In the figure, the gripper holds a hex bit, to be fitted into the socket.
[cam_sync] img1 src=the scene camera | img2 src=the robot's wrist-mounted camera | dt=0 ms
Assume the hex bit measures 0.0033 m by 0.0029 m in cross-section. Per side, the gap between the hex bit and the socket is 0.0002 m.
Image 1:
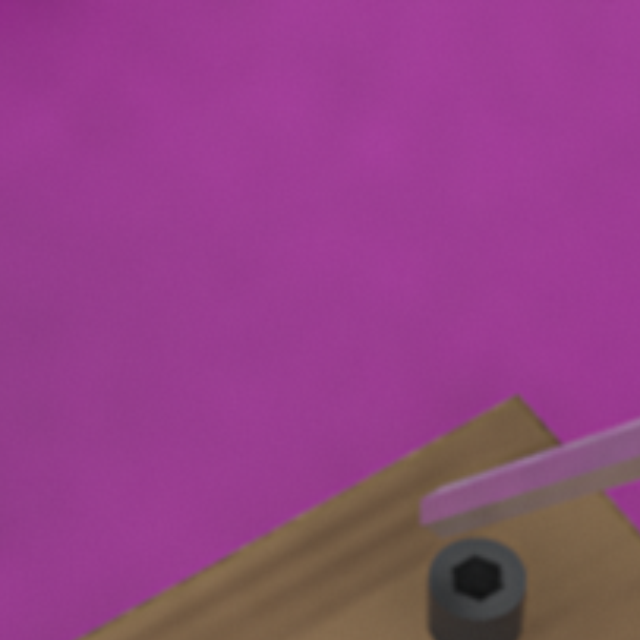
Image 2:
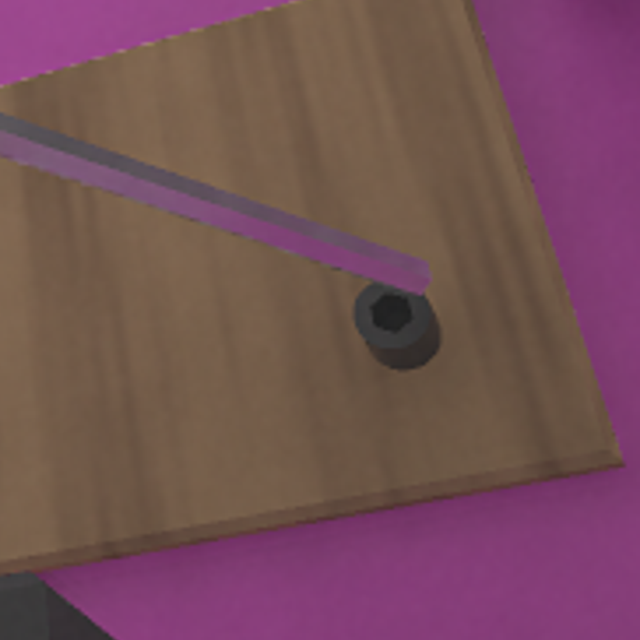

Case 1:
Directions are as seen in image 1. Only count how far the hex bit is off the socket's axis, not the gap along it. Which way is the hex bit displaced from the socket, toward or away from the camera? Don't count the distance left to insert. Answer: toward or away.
away
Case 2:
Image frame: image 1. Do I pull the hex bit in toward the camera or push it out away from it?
Pull it in toward the camera, 2.2 mm.
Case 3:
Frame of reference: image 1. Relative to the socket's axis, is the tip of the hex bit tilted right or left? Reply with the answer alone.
left
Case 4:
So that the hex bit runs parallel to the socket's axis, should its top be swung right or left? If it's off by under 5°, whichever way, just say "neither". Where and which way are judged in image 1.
left
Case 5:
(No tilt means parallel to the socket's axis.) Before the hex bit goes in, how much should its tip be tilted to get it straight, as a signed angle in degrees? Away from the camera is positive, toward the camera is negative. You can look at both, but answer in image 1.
-28°
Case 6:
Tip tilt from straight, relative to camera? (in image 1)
28° away from the camera.
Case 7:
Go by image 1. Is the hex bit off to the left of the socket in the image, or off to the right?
It's off to the left.
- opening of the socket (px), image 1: [477, 578]
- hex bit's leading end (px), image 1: [441, 513]
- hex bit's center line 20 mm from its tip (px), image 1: [546, 479]
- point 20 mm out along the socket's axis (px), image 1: [488, 389]
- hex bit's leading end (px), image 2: [418, 278]
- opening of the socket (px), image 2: [391, 312]
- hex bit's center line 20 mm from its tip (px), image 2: [233, 214]
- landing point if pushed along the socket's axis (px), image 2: [428, 297]
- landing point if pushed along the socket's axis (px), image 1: [440, 548]
